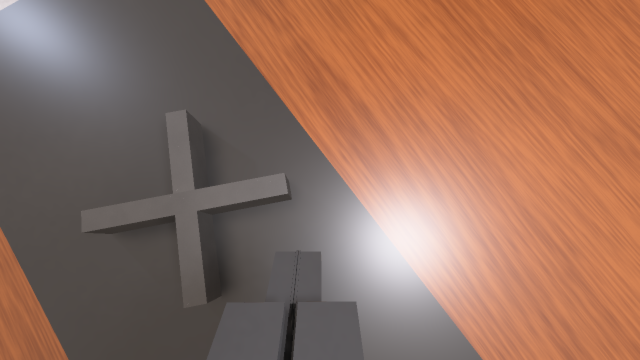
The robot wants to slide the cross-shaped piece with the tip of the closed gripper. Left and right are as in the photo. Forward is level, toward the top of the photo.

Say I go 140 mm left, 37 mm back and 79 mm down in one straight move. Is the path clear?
Yes.
